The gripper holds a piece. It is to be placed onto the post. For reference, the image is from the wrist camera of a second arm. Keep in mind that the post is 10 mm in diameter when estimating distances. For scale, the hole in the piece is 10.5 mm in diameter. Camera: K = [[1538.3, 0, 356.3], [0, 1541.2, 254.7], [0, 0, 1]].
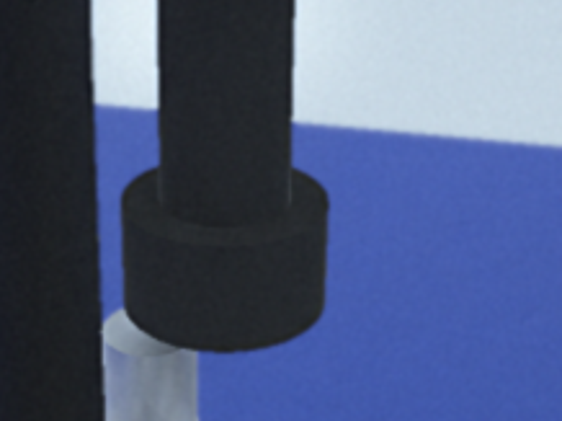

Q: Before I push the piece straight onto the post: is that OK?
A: Not yet. Tilt the piece's tail end 4° to the near side, pivoting on its leading end. Move the piece 7.8 mm left and 2.6 mm to the far side. Then slide it straight on.

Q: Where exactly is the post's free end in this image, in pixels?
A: (150, 329)

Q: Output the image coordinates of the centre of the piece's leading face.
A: (224, 302)

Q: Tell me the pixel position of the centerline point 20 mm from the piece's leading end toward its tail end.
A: (225, 122)

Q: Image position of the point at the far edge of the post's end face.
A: (150, 303)

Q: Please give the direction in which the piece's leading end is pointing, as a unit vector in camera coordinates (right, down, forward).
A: [-0.04, 0.88, 0.46]

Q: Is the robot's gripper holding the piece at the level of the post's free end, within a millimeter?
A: No

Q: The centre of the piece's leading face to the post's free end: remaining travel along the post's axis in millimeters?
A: 5.0 mm

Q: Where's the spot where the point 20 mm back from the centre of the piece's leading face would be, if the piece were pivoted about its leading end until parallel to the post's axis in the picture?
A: (226, 128)

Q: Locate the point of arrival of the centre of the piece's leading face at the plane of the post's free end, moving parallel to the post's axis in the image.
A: (224, 342)
